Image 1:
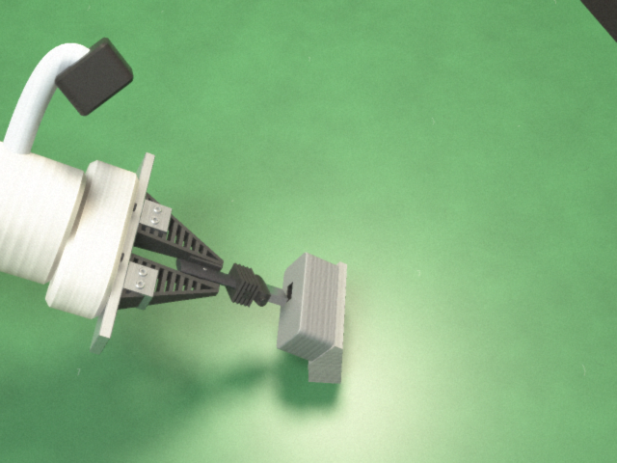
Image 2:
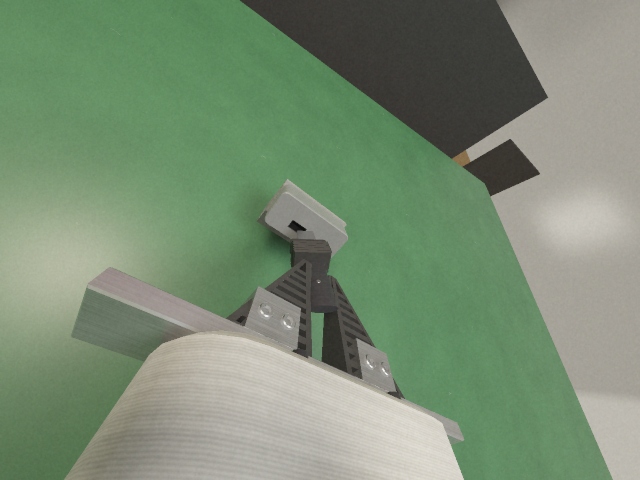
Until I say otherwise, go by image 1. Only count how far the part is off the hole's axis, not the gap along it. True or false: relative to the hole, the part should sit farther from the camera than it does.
True
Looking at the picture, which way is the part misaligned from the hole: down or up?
Down
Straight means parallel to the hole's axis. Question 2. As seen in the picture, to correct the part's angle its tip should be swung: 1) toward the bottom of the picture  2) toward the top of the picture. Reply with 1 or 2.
1
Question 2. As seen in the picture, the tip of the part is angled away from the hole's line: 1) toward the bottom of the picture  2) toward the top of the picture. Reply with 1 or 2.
2
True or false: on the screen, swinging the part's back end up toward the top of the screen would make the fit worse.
False
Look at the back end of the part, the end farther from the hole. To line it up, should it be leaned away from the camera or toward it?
Away
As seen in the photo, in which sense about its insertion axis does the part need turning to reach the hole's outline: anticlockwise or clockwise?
clockwise
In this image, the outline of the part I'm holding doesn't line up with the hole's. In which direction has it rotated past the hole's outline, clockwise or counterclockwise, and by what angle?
Counterclockwise, 31°.
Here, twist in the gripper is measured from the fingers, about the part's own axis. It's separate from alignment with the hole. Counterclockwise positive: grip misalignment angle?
+31°
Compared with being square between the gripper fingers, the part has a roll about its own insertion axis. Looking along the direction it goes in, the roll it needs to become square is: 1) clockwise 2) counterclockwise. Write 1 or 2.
1
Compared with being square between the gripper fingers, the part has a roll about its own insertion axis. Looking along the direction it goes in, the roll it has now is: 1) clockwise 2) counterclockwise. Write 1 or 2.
2
